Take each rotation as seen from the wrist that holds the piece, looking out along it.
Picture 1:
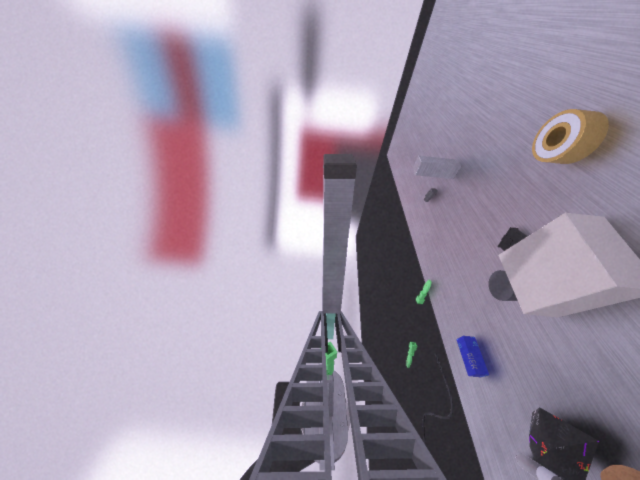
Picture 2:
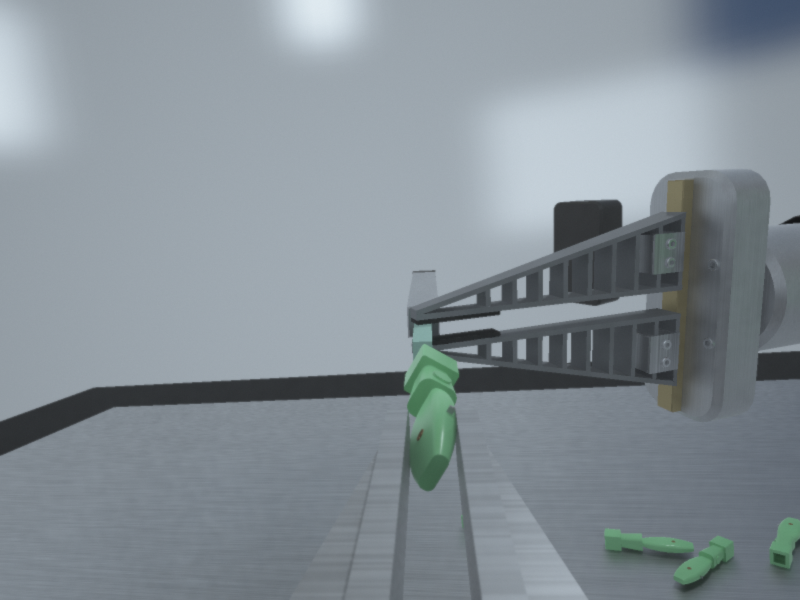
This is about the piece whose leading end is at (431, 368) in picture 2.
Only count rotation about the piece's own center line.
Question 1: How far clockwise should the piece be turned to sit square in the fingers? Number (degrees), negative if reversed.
-31

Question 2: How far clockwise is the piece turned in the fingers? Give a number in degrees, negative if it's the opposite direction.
+31
